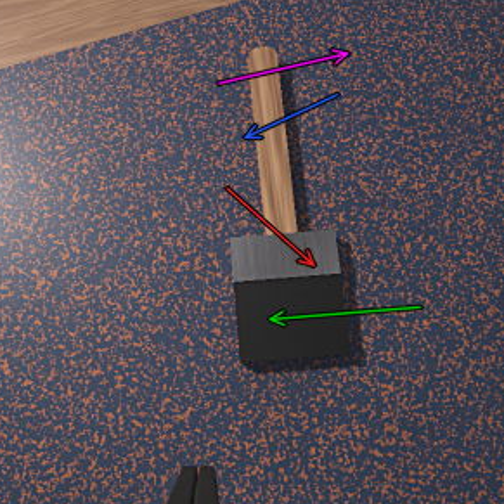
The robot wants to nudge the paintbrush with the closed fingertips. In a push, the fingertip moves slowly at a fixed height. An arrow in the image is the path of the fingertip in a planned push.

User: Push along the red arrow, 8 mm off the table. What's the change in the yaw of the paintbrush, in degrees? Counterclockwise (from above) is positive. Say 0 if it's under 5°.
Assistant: 0
